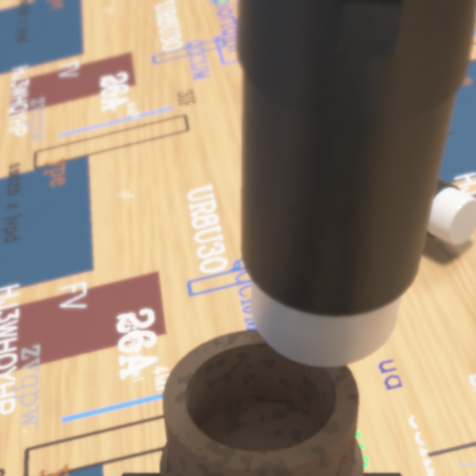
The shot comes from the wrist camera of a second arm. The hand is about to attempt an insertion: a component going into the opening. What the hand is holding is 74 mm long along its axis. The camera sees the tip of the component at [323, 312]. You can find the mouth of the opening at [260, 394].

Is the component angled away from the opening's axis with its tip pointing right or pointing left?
left

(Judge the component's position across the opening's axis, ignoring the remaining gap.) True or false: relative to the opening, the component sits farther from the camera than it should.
True

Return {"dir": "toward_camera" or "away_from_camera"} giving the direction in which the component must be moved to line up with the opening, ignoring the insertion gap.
{"dir": "toward_camera"}

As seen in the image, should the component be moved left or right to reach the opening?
Left

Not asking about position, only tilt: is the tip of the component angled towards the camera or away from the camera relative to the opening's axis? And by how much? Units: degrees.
7° away

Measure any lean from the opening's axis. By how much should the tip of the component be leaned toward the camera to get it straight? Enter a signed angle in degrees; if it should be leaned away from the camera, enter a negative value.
7°

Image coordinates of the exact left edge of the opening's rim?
[185, 393]

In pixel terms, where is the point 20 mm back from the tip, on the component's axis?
[336, 193]

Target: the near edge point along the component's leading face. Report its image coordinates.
[323, 366]

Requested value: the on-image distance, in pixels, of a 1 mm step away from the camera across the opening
5.6

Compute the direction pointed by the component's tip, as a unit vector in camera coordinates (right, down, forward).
[-0.03, 0.62, 0.79]

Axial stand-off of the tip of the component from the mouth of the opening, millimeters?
5.8 mm

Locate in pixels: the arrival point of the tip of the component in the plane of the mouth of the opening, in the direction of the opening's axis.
[322, 345]

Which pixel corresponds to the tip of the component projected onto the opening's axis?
[260, 361]
